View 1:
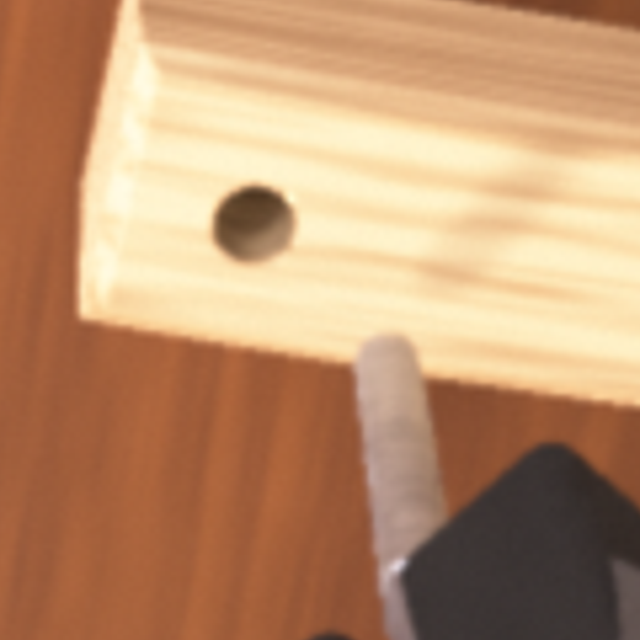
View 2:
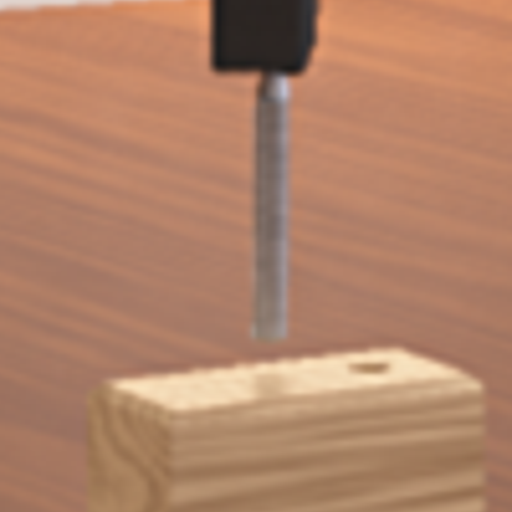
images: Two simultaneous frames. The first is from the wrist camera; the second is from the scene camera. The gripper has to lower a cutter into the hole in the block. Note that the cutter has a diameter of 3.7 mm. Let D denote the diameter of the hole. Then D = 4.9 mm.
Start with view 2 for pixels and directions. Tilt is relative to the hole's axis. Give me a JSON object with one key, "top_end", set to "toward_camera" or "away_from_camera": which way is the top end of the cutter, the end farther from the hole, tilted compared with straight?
{"top_end": "away_from_camera"}

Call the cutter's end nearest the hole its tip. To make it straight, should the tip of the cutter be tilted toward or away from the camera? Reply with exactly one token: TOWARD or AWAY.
AWAY

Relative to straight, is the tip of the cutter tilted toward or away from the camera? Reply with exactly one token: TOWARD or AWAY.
TOWARD

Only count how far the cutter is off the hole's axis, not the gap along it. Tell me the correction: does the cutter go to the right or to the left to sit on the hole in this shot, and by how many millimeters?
To the right, 10.4 millimeters

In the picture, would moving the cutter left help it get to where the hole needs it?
No

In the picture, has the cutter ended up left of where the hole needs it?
Yes
